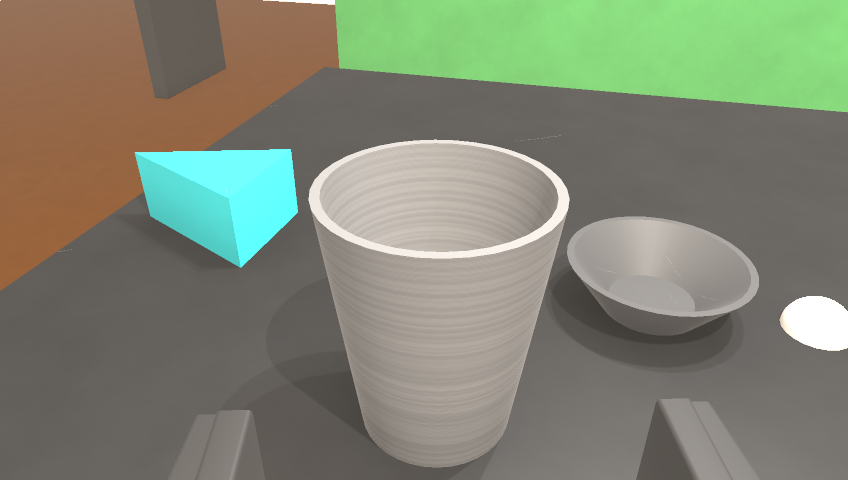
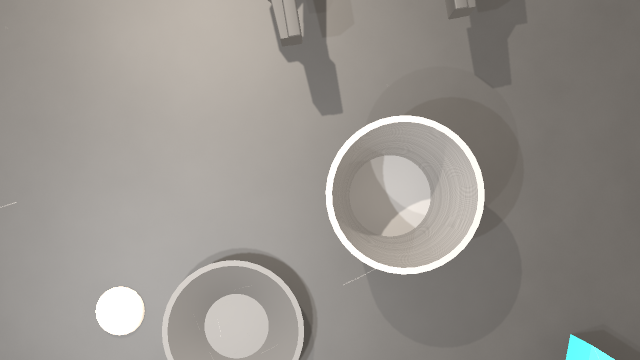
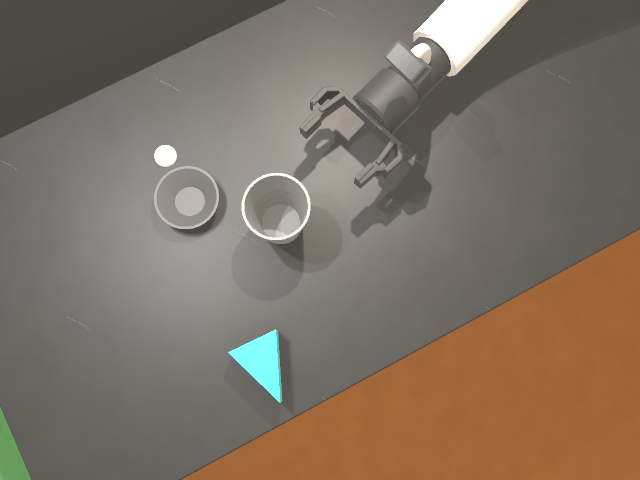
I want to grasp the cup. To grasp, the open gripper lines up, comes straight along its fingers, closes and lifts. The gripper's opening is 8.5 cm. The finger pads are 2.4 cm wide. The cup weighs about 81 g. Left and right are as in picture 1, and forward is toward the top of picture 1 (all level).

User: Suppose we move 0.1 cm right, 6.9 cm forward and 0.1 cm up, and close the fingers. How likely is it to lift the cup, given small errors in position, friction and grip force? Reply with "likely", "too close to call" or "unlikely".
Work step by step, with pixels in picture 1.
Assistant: Open fingertips: (310, 272) and (583, 267)
Their height above the table: 8.7 cm
Way in: clear.
The fingers overlap it by 1.6 cm from their tips.
They meet a corner or a slope.
That's too steep for friction to hold.
Answer: unlikely

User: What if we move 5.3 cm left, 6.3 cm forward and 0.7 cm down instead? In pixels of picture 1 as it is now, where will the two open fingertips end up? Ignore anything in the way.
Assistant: (137, 304) and (413, 298)

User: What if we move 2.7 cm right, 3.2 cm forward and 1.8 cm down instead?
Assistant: (391, 403) and (695, 395)

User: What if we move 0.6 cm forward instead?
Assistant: (266, 432) and (637, 422)

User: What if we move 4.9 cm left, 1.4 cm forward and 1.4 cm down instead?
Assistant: (83, 446) and (426, 437)

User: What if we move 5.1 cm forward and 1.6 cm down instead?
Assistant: (304, 352) and (586, 346)
